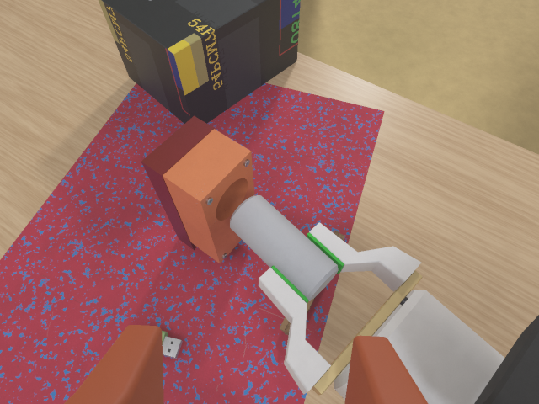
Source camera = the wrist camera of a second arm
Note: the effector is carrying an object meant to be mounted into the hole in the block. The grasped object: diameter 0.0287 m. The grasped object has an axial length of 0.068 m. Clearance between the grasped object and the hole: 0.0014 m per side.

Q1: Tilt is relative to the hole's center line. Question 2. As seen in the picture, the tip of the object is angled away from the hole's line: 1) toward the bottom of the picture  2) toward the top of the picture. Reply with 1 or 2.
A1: 2
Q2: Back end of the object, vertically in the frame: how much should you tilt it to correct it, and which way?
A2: 9.2°, up
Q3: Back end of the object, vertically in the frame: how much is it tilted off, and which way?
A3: 9.2°, down
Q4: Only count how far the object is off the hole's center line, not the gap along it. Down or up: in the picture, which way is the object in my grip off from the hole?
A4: down
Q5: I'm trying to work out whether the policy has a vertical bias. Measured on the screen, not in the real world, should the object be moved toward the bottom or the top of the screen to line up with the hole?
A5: Top
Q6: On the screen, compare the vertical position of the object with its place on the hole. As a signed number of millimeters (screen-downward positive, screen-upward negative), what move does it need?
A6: -2 mm
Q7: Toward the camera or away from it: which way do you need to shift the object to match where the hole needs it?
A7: Toward
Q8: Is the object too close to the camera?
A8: No.
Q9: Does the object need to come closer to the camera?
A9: Yes.
